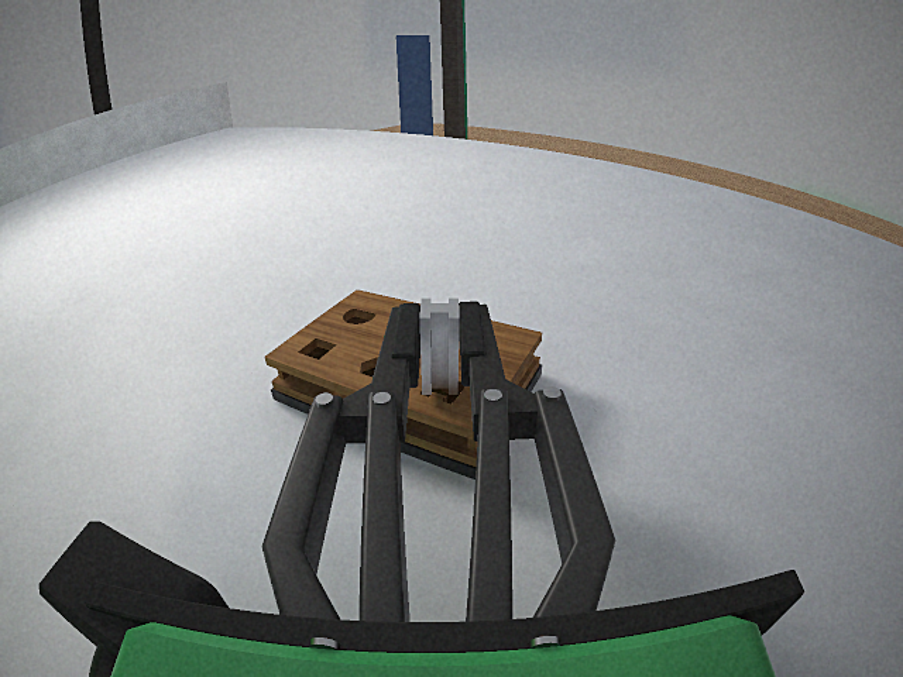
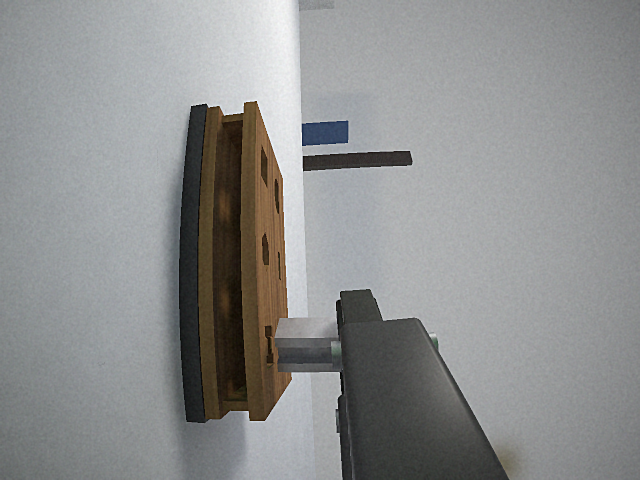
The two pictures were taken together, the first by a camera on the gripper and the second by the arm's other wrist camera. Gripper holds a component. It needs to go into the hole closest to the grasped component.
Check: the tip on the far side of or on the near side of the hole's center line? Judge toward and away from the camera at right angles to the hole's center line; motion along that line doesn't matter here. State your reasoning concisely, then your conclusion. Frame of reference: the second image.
The second image: tip at (278, 344), hole at (269, 346)
The first image: tip at (440, 383), hole at (443, 388)
Let g be the gap along the axis, d the offset away from the second image's camera, and s the offset downward in the second image
s ≈ -0.5 mm
In the second image it looks 2.9 mm out along the axis: 0.98 g + 0.18 d = 2.9
In the first image it looks -1.3 mm across the axis (right is positive): 0.56 d + 0.83 s = -1.3
Solving: g = 3.2 mm, d = -1.6 mm
Final answer: near side
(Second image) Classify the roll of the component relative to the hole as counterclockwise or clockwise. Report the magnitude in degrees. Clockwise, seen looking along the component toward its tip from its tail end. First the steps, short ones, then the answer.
Across its tip, its midline runs from (277, 327) to (280, 360)
Matched to the hole, that would run from (278, 324) to (279, 364)
So it's rolled about 28° counterclockwise
Final answer: counterclockwise, 28°
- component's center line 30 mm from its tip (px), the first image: (439, 313)
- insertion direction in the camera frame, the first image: [0.03, 0.84, 0.54]
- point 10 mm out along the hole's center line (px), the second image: (300, 345)
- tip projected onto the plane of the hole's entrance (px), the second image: (268, 344)
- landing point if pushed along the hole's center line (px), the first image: (440, 390)
